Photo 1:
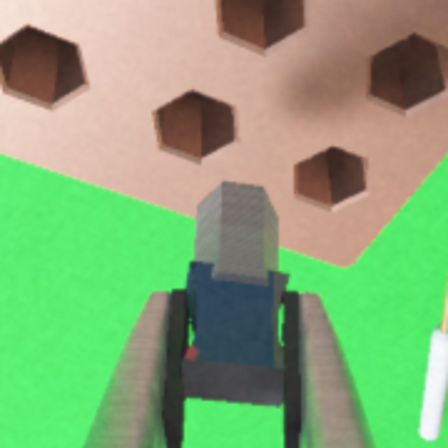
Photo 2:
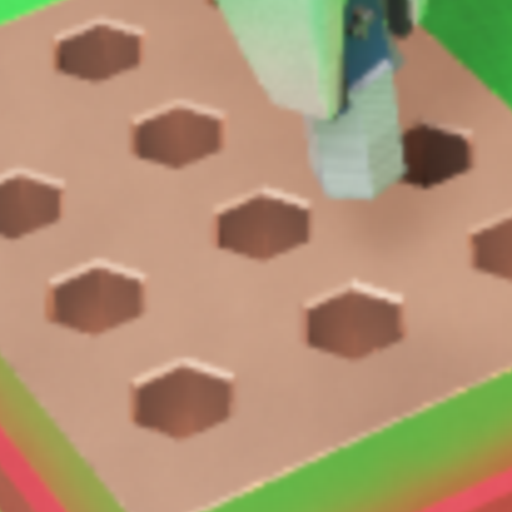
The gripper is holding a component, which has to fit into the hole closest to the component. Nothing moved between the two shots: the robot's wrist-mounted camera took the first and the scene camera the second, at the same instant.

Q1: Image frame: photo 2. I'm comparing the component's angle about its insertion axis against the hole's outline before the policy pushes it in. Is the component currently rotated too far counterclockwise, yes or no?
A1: Yes.
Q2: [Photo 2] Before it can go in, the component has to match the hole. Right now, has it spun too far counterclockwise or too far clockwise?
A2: counterclockwise
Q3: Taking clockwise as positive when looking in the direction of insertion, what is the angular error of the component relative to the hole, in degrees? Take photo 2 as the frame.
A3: -17°
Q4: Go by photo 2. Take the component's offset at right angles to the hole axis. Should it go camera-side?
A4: Yes.
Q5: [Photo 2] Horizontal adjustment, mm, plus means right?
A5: -2.8 mm
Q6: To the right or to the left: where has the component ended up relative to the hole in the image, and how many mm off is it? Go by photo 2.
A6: To the right, 2.8 mm
